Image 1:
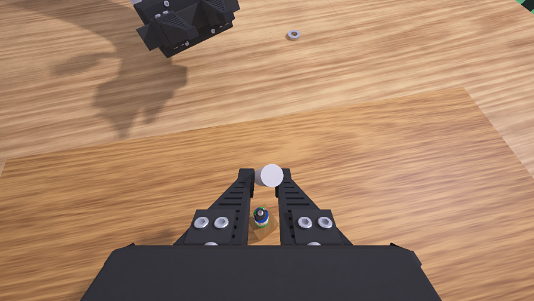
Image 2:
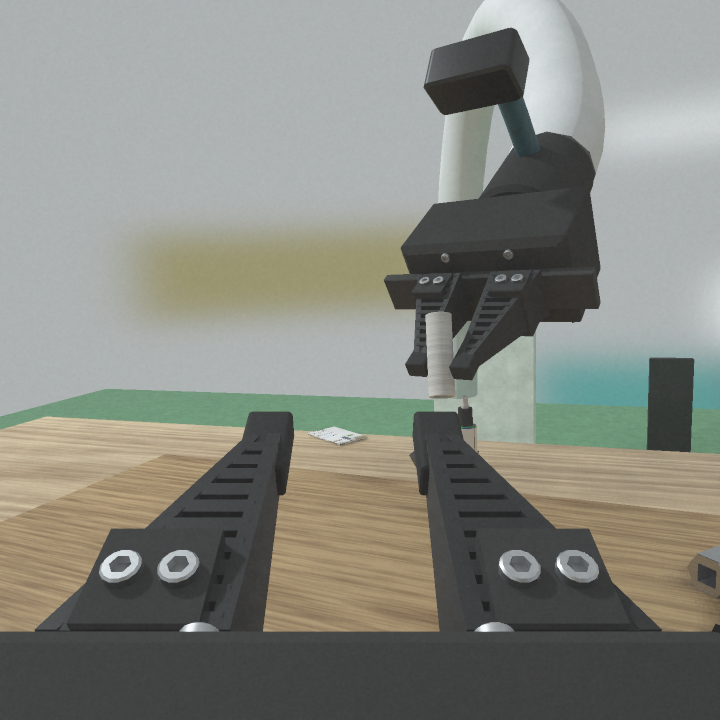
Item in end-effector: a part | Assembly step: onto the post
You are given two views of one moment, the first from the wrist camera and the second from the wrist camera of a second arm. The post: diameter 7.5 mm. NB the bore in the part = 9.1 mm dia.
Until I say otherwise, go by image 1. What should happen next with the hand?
Tilt the part's top 10.1° left and 16.5° up in the image, pivoting on its lower end. Move the part 0.5 mm left and 22.9 mm down in the image. Then slide it straight on.
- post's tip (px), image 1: [260, 211]
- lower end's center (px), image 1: [261, 177]
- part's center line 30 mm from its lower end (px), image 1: [269, 175]
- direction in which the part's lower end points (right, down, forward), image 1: [-0.17, 0.15, 0.97]
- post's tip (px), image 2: [464, 396]
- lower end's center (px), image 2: [442, 397]
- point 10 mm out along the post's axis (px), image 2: [464, 375]
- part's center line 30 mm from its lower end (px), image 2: [439, 332]
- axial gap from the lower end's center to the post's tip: 4.0 mm
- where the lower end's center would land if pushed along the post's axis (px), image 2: [442, 405]
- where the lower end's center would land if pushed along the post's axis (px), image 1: [261, 178]
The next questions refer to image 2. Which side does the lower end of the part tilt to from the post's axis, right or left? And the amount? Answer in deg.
right, 1.8°
